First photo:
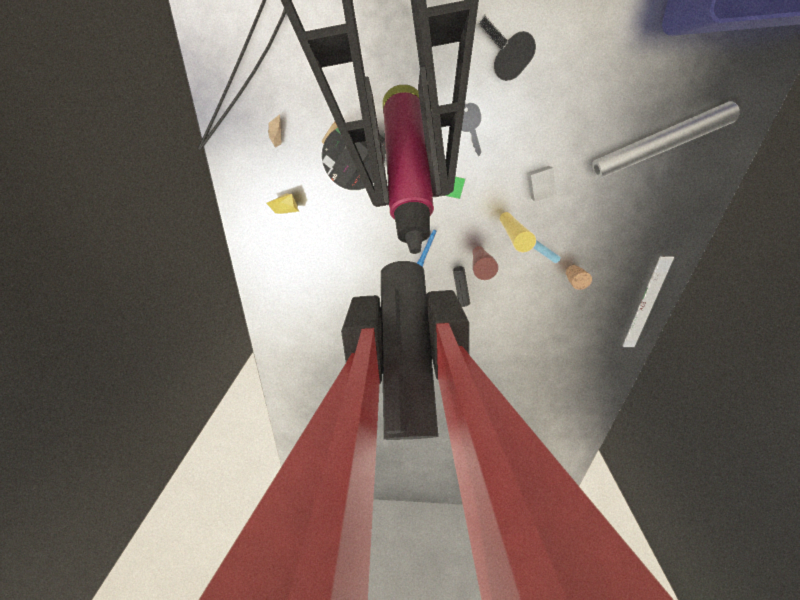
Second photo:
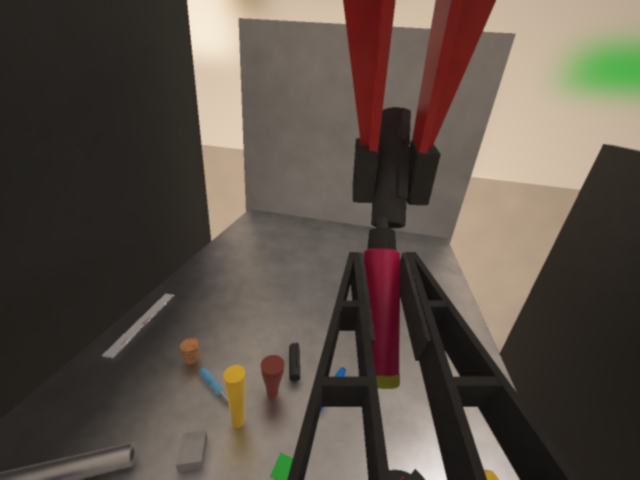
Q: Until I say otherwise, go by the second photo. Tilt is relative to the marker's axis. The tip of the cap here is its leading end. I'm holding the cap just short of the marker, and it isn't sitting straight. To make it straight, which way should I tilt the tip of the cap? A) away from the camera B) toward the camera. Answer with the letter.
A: B

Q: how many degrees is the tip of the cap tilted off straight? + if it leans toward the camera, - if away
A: -5.1°

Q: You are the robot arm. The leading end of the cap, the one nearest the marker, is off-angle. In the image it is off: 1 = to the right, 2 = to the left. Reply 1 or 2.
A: 2

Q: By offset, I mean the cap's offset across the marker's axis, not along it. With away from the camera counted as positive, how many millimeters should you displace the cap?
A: -13.3 mm

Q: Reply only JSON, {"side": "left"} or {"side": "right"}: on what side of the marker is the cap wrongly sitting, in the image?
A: {"side": "right"}

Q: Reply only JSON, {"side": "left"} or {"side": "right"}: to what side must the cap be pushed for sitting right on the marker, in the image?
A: {"side": "left"}

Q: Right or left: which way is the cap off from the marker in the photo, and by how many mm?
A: Right, 2.5 mm
